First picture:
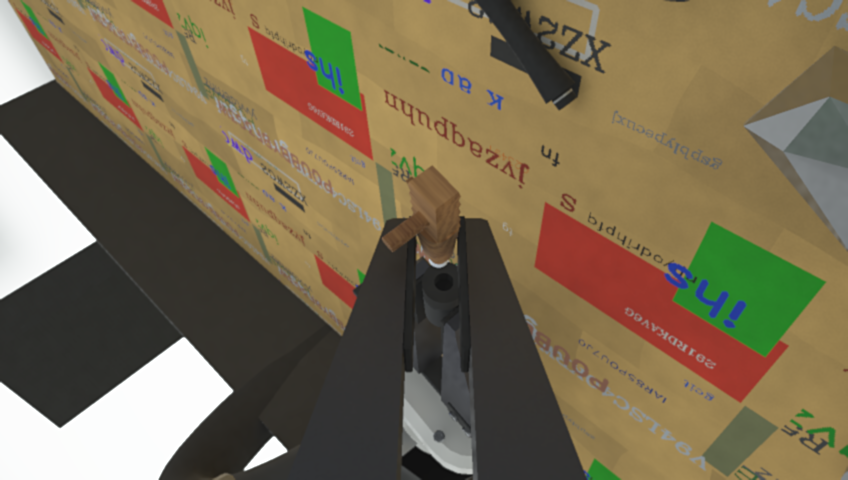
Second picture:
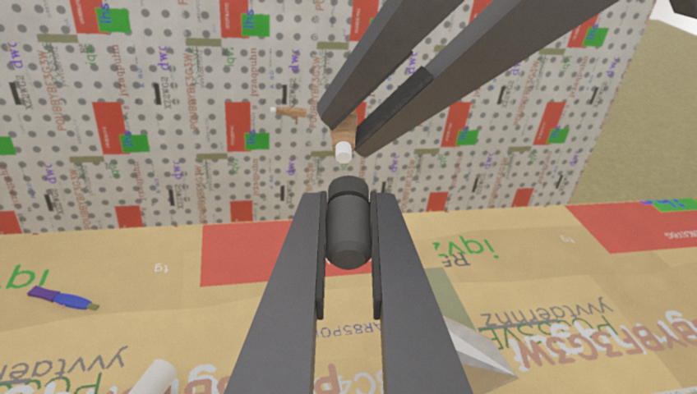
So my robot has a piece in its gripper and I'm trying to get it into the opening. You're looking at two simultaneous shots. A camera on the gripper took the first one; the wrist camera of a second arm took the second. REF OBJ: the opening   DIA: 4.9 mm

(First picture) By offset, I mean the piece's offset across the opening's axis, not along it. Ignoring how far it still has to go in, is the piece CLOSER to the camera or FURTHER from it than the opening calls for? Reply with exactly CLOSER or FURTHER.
FURTHER
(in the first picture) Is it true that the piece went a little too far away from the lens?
Yes
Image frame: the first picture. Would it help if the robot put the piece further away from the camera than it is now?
No
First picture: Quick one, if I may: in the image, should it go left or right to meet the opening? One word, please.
right
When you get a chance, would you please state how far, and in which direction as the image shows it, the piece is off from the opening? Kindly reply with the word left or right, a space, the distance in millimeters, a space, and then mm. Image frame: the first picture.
left 1.1 mm
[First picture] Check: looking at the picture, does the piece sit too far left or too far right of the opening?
Too far left
